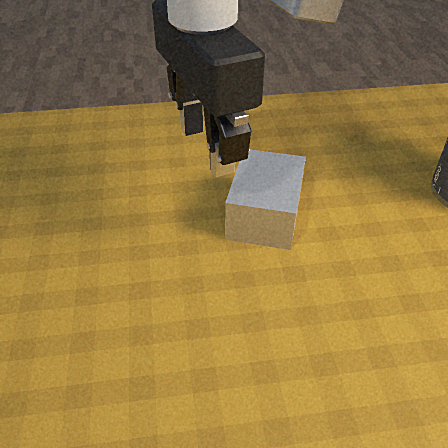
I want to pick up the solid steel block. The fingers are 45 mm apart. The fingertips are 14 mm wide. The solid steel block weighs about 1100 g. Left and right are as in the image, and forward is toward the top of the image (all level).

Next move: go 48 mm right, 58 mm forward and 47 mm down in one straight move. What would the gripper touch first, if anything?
The solid steel block
